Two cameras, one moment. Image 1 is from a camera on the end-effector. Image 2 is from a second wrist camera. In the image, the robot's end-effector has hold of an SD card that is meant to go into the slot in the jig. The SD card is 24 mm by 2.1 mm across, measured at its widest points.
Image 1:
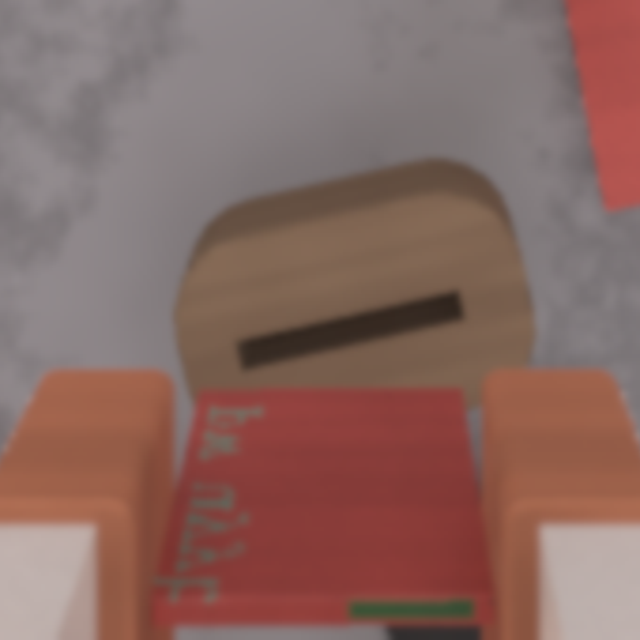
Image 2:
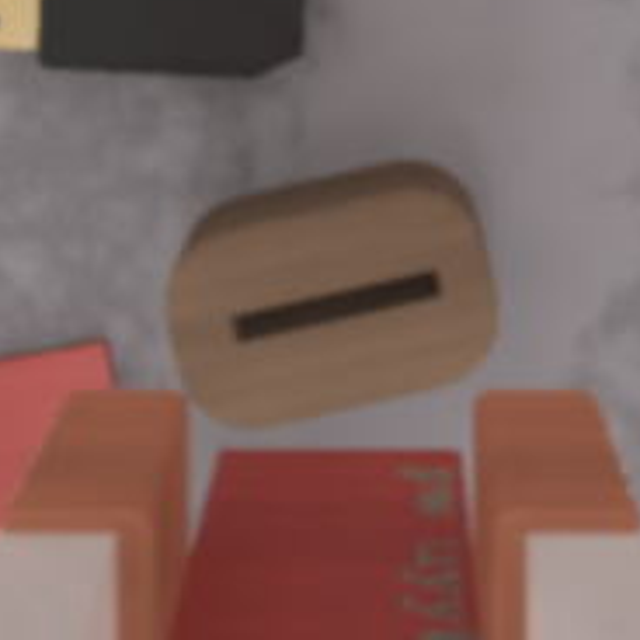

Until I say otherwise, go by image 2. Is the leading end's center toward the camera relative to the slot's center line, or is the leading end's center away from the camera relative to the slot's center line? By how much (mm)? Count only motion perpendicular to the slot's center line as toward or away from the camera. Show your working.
Image 2: leading end at (340, 458), slot at (336, 306)
Image 1: leading end at (331, 398), slot at (350, 330)
Let g be the gap along the axis, d the offset away from image 2's camera, and s the offset to the right in image 2
s ≈ 1.6 mm
In image 2 it looks 14.0 mm out along the axis: 0.35 g + 0.94 d - 0.01 s = 14.0
In image 1 it looks 5.8 mm out along the axis: 0.38 g - 0.92 d - 0.02 s = 5.8
Solving: g = 27.1 mm, d = 4.8 mm
Answer: 4.8 mm away
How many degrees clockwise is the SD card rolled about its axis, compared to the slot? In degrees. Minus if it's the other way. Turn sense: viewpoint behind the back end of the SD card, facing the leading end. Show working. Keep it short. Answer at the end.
Across its leading end, its midline runs from (219, 457) to (462, 459)
Matched to the slot, that would run from (222, 484) to (458, 432)
So it's rolled about 13° clockwise
Answer: 13
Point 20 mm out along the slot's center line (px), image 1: (346, 416)
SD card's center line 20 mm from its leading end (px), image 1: (326, 518)
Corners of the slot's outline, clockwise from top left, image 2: (229, 316), (436, 269), (442, 296), (236, 344)
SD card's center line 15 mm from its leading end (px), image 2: (333, 541)
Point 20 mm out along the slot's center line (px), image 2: (330, 378)
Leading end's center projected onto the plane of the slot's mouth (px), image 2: (346, 347)
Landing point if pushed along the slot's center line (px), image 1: (338, 286)
